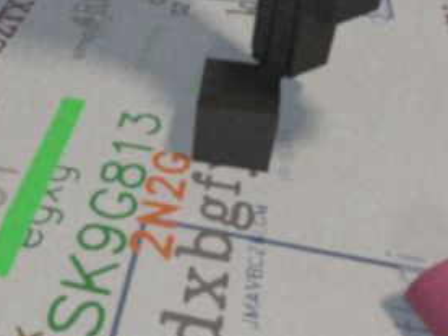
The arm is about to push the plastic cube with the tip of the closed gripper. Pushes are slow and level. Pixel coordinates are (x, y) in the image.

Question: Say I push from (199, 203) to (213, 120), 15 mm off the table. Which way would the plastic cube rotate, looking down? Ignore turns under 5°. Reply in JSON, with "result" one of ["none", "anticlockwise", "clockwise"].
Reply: {"result": "clockwise"}
